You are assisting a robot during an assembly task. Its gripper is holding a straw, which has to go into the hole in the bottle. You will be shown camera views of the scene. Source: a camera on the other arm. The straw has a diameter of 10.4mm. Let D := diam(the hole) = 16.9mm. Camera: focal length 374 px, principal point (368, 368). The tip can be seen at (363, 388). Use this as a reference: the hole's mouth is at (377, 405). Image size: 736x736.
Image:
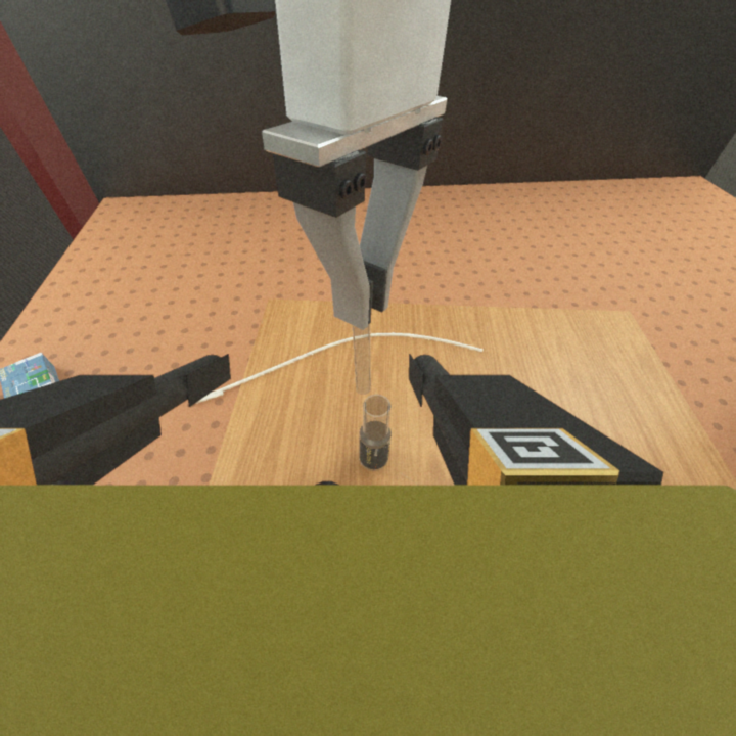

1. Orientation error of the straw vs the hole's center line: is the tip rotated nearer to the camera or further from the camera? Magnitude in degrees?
nearer, 2°
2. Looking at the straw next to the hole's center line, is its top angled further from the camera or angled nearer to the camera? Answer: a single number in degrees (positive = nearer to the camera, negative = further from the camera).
-2
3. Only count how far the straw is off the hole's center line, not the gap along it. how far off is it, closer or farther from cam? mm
farther, 5.7 mm
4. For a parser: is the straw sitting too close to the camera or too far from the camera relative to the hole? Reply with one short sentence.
It is too far from the camera.
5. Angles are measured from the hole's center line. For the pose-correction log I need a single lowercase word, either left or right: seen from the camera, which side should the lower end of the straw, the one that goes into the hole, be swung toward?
left
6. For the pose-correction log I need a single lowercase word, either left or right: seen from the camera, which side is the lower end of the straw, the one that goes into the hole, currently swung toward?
right
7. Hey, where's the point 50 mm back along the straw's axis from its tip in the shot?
(361, 335)
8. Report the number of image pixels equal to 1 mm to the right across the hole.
1.4
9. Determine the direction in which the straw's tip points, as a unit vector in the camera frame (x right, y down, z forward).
[0.01, 0.67, 0.74]
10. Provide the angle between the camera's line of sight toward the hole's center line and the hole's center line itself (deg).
35°
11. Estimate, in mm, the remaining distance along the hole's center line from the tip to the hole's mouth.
11.0 mm
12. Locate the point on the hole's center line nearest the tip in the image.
(377, 396)
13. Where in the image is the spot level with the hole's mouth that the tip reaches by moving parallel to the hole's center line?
(363, 398)
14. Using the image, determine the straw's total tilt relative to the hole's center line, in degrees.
2°
